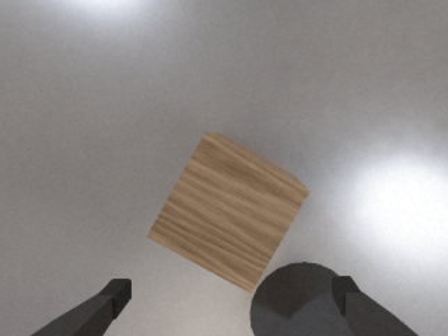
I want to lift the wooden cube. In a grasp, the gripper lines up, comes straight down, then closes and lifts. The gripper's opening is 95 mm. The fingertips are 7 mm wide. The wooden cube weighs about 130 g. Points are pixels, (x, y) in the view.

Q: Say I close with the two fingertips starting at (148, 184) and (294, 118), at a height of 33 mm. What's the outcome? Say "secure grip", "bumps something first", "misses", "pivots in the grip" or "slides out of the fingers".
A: slides out of the fingers
